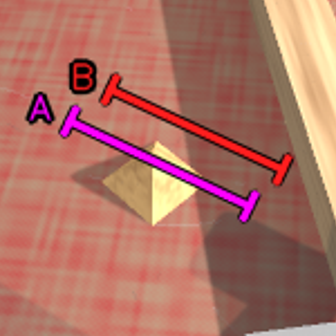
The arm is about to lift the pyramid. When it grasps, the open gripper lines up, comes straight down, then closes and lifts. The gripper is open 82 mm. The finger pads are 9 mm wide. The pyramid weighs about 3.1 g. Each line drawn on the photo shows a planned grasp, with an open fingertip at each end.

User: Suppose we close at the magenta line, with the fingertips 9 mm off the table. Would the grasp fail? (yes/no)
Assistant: yes
